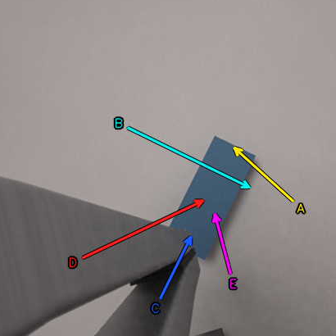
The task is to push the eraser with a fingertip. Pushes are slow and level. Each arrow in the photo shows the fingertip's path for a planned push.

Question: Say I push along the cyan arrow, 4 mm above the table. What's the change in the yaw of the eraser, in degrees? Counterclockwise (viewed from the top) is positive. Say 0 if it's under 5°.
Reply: -56
